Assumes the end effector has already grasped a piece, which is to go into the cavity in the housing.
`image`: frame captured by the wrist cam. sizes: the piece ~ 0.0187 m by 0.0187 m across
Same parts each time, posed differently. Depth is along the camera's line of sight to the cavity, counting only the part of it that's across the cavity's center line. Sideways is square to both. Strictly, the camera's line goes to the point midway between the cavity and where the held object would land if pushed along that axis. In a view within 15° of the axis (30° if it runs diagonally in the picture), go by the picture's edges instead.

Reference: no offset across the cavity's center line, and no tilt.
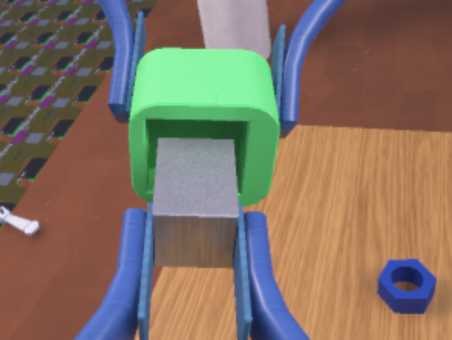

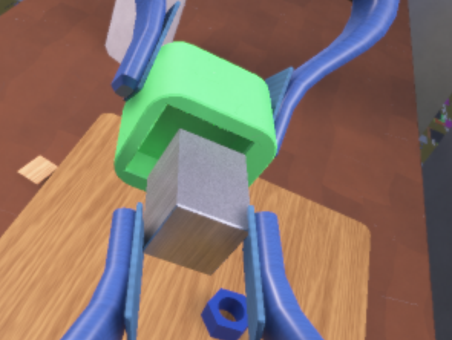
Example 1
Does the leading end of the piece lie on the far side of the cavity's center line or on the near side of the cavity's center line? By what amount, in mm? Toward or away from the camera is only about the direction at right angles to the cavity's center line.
near side, 3.7 mm
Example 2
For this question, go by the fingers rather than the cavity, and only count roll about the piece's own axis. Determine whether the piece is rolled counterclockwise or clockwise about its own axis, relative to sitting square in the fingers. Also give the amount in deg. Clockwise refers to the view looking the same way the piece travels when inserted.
clockwise, 26.4°
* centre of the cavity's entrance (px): [187, 156]
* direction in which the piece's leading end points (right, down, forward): [0.02, -0.66, 0.75]

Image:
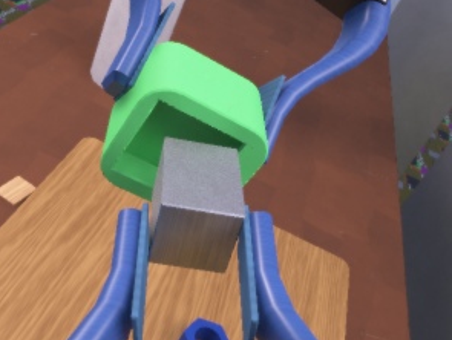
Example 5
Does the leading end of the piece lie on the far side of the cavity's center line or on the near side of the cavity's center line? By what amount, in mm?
far side, 1.0 mm
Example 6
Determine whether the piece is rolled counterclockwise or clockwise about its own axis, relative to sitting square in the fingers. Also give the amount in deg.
clockwise, 10.6°
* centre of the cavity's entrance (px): [177, 156]
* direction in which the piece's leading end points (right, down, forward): [0.01, -0.58, 0.82]

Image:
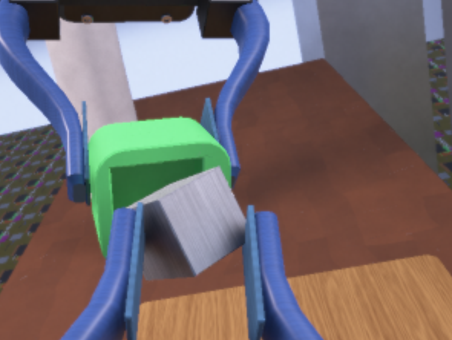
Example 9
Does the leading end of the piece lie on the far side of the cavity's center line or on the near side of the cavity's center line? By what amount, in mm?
far side, 1.4 mm
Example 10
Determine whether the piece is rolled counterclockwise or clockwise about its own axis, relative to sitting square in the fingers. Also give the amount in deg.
counterclockwise, 31.8°
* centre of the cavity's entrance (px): [159, 206]
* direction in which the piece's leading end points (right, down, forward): [-0.48, 0.23, 0.85]

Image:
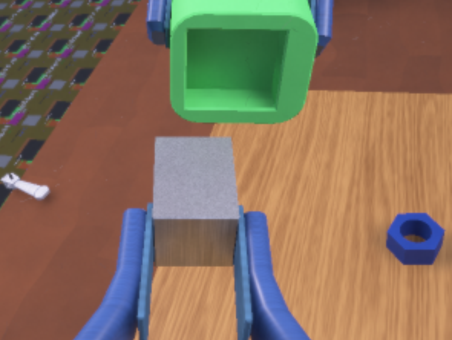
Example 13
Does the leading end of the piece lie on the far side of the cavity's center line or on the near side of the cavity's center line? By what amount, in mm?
far side, 12.3 mm
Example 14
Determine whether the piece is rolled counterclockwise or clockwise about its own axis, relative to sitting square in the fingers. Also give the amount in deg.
0.0°
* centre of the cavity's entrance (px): [233, 72]
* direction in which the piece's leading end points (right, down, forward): [-0.01, -0.70, 0.72]

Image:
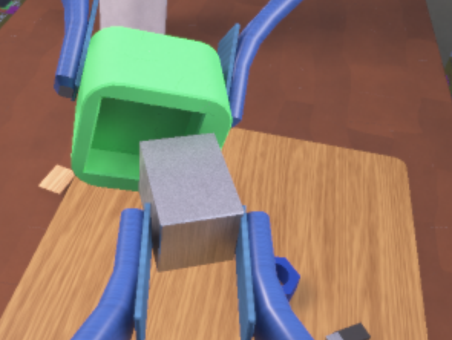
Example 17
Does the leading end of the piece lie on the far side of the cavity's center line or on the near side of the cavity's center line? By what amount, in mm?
far side, 2.6 mm
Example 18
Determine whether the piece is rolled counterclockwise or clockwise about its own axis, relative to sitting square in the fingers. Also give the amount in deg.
clockwise, 2.9°
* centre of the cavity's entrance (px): [142, 144]
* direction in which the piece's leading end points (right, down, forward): [-0.23, -0.70, 0.68]

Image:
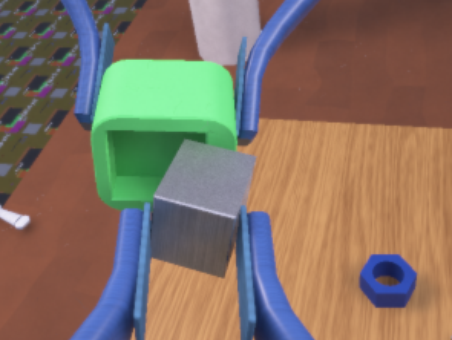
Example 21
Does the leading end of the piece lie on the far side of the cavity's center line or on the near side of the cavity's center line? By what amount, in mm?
near side, 2.3 mm
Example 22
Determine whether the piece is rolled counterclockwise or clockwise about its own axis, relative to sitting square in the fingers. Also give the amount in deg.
clockwise, 5.0°
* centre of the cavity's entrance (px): [156, 168]
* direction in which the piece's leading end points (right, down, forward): [0.28, -0.50, 0.82]

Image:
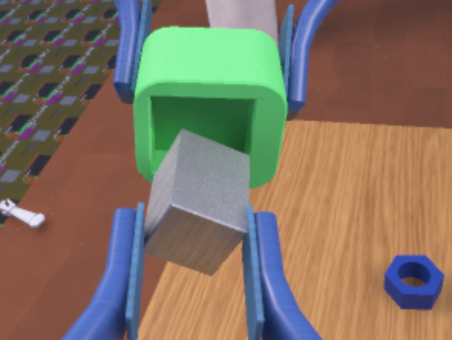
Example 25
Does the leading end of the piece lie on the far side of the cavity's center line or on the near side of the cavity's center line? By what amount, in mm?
far side, 5.6 mm
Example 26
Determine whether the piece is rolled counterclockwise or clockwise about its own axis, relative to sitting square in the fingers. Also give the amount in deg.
clockwise, 23.0°
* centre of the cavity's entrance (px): [200, 138]
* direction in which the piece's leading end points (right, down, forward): [0.09, -0.65, 0.75]
